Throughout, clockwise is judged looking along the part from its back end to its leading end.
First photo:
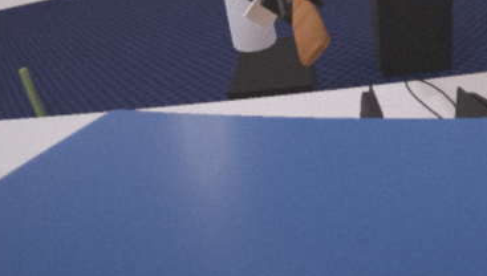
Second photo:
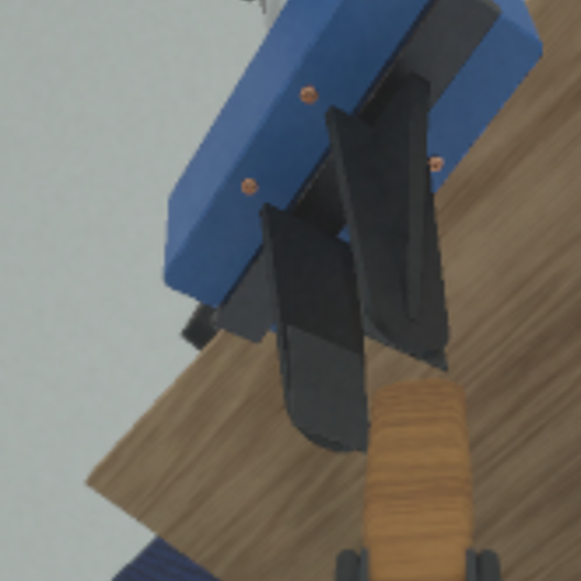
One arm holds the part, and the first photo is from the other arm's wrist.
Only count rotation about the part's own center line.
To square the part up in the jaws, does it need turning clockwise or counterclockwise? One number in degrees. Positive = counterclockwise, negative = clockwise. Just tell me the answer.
-5

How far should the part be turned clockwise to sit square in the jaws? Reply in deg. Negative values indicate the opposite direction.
5

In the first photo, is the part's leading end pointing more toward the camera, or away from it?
toward
